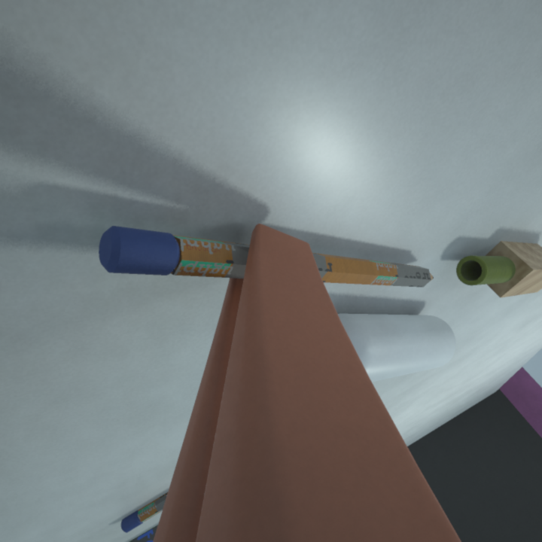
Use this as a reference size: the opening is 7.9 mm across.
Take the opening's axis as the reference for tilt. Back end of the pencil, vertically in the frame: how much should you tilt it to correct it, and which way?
4°, down
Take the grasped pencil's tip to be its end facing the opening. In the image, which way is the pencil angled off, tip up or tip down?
Tip down
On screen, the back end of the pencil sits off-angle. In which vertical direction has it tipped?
Up
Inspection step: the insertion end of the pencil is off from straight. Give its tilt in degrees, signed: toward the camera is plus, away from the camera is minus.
-5°
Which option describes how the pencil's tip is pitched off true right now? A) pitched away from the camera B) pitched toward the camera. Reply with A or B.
A
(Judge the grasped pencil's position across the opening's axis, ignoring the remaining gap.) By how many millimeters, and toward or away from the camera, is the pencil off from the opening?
5.4 mm away from the camera.
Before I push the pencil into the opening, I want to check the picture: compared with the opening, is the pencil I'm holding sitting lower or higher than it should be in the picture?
lower
